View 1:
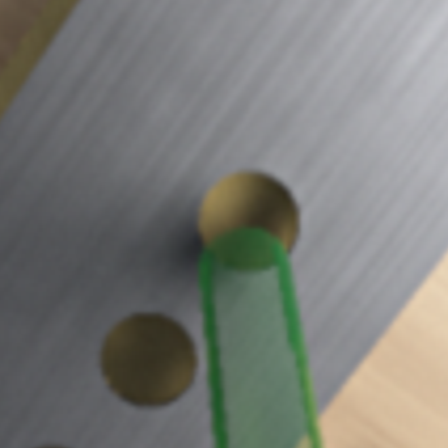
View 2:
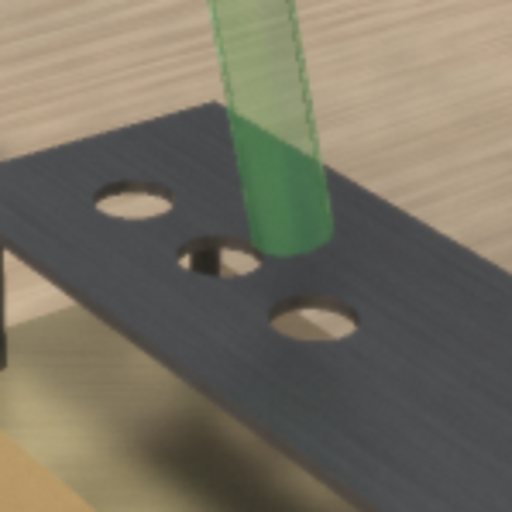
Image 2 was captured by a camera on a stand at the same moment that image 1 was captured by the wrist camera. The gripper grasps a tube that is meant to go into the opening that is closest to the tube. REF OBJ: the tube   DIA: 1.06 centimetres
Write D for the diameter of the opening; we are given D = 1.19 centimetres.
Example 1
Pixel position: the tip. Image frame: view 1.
(244, 271)
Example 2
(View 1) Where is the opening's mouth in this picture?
(250, 222)
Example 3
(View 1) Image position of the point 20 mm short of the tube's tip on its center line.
(255, 349)
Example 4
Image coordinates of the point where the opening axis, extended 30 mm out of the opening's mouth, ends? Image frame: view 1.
(260, 278)
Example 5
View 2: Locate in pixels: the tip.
(293, 236)
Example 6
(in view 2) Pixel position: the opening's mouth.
(313, 317)
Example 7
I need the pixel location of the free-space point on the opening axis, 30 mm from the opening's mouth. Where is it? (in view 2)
(323, 108)
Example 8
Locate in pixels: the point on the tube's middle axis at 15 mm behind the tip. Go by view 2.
(274, 130)
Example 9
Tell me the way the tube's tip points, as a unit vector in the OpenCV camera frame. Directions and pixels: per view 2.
[0.15, 0.88, 0.45]
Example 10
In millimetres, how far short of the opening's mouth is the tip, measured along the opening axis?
10.9 mm
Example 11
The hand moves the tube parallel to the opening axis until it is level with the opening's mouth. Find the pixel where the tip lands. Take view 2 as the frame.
(290, 309)
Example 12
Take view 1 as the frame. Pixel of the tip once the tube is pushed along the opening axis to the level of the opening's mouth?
(241, 251)
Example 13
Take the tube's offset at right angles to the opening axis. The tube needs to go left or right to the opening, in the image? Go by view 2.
Right
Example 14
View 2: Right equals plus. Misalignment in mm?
-3.1 mm
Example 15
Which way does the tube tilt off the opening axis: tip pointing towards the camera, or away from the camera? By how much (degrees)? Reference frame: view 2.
1 deg towards
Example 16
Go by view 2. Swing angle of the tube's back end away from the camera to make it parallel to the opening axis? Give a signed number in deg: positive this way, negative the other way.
-1
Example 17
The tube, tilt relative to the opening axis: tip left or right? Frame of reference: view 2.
Right
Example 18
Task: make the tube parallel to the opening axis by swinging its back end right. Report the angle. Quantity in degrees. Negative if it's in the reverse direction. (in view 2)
11
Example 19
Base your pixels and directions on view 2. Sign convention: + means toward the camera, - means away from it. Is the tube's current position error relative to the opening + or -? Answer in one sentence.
The error is -.
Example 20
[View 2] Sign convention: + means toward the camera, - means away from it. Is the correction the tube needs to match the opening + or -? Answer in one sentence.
The correction is +.
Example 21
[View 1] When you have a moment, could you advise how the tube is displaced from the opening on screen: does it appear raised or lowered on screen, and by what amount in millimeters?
Lowered, 3.4 mm
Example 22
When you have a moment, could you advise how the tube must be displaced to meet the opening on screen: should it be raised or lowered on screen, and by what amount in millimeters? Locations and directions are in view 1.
Raised, 3.4 mm
